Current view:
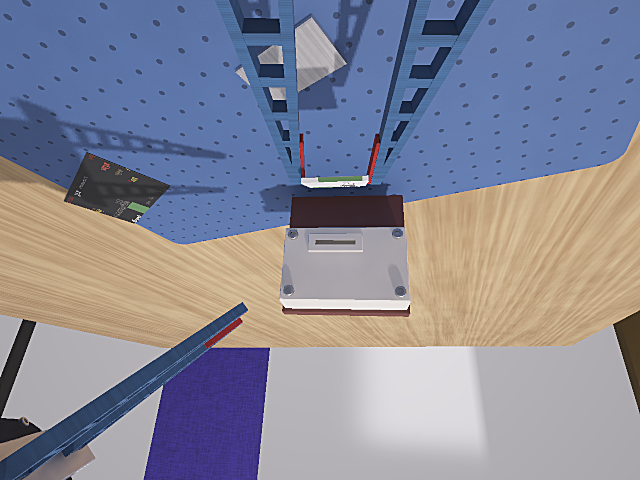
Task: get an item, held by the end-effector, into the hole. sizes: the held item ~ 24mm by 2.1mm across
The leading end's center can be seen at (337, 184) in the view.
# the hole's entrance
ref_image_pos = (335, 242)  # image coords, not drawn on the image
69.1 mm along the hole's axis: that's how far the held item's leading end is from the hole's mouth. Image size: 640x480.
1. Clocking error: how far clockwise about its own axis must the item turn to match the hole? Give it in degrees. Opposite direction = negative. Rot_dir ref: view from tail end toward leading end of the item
1
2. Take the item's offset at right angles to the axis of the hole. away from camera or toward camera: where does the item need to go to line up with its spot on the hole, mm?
away from camera, 4 mm
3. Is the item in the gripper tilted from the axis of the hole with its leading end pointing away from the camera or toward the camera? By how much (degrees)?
away, 30 degrees
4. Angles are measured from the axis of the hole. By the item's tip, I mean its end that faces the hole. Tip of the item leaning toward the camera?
No
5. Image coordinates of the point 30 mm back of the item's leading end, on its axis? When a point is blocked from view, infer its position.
(334, 179)
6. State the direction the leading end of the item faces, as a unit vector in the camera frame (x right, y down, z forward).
[0.09, -0.10, 0.99]
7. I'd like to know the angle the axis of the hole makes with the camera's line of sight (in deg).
25 degrees
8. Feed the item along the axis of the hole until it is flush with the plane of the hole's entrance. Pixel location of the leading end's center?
(344, 246)
